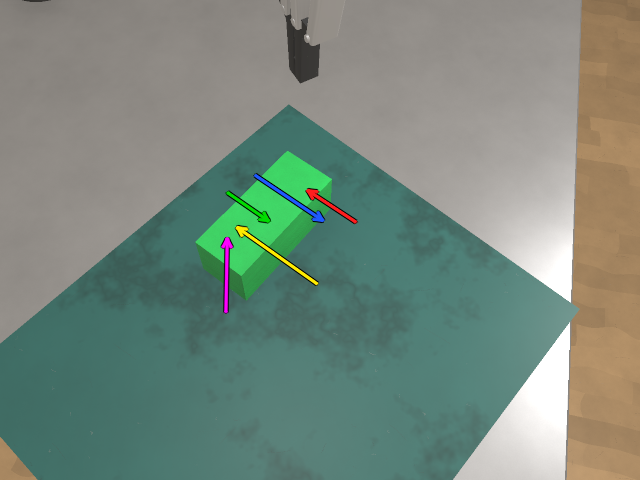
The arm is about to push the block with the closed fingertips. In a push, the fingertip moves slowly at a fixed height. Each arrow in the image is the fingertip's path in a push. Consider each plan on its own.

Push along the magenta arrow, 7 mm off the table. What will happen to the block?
It slides, and turns clockwise by about 35° (seen from above).

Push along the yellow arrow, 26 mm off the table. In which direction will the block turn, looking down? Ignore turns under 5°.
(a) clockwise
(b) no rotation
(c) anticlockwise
a

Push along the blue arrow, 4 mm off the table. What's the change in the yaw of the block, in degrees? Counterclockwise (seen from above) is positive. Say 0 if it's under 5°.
-56
